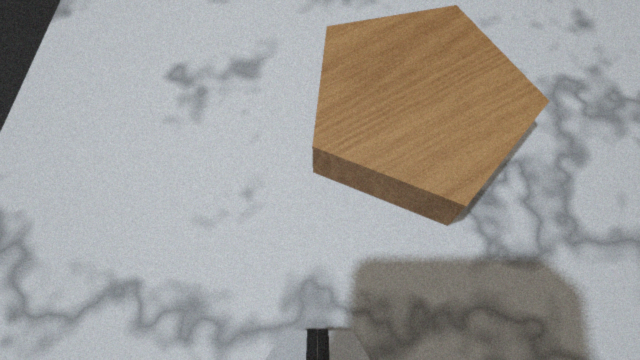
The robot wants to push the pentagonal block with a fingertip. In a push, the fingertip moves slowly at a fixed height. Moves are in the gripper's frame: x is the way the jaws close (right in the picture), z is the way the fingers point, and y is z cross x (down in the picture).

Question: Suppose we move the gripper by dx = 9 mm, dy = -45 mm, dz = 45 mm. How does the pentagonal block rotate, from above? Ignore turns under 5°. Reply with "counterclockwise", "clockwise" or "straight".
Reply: clockwise

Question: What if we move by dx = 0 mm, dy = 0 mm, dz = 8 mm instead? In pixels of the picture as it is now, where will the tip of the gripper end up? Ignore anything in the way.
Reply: (317, 328)

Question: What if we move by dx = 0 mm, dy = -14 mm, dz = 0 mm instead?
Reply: (317, 303)
